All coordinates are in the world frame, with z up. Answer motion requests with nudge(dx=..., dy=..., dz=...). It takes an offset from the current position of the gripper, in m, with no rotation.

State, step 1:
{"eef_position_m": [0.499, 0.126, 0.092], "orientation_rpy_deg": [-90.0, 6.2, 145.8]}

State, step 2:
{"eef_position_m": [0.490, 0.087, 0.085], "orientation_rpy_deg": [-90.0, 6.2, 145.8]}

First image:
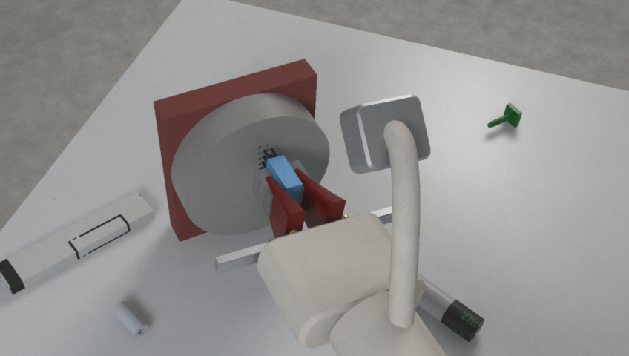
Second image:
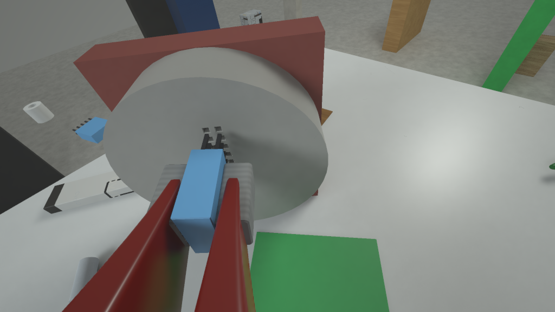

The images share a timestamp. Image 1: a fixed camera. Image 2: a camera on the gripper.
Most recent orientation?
[-90.0, 6.2, 145.8]
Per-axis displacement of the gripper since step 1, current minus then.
[-0.009, -0.039, -0.007]
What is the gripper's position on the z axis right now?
0.085
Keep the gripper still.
nudge(dx=0.000, dy=0.000, dz=0.000)
